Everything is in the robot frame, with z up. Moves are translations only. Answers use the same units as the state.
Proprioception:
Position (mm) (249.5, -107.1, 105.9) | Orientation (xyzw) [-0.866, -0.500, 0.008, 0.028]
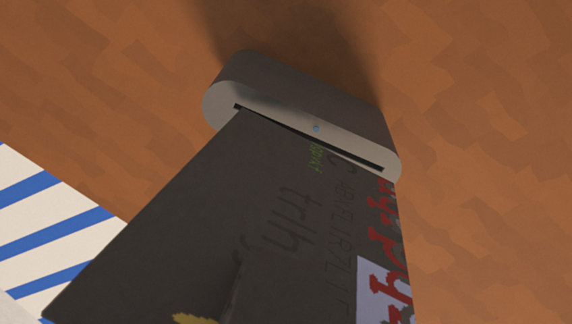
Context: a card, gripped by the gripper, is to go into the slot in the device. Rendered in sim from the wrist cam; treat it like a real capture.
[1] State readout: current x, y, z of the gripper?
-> (249.5, -107.1, 105.9)
